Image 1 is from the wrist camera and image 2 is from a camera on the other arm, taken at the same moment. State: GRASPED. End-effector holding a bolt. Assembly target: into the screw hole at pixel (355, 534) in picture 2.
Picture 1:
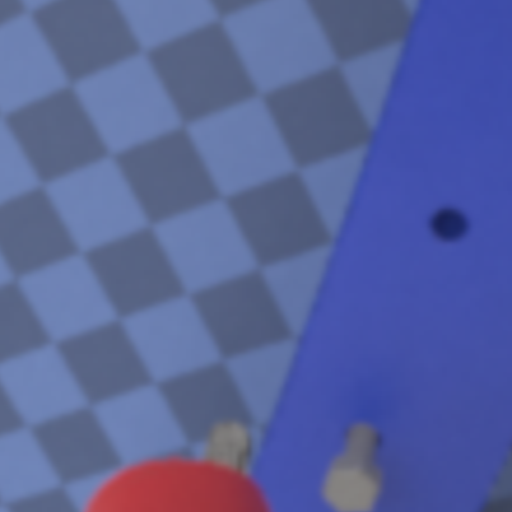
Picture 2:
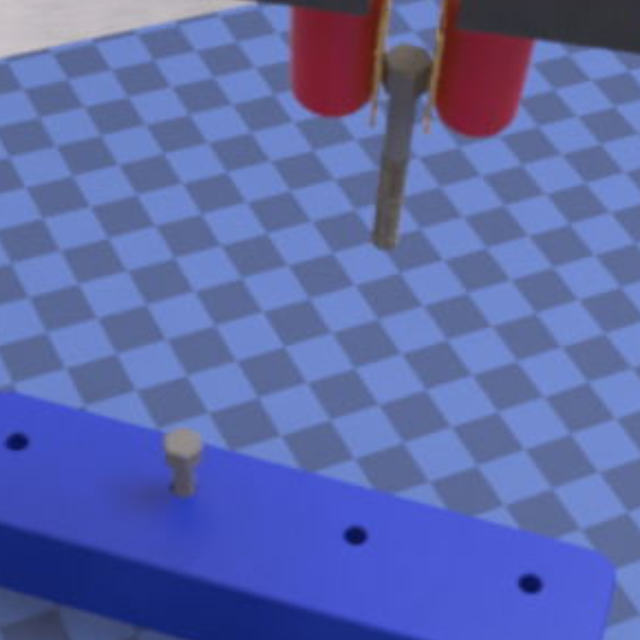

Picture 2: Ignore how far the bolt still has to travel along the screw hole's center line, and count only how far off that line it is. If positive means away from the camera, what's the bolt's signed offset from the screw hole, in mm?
+16.0 mm
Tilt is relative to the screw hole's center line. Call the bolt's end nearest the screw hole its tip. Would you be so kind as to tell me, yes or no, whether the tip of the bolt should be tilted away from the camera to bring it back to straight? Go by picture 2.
No
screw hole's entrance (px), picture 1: (449, 226)
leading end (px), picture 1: (230, 439)
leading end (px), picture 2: (384, 241)
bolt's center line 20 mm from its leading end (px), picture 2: (398, 133)
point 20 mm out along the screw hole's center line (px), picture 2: (365, 459)
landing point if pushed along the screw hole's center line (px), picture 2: (355, 464)
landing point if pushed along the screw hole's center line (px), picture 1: (311, 211)
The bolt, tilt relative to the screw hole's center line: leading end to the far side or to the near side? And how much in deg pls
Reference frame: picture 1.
Unclear from this view: probably between 16° to the near side and 18° to the far side. I'd look again from closer, or from another side.
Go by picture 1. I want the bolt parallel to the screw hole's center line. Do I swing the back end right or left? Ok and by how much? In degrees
Can't tell exactly from this view: probably between 12° left and 25° right. I'd look again from closer, or from another side.
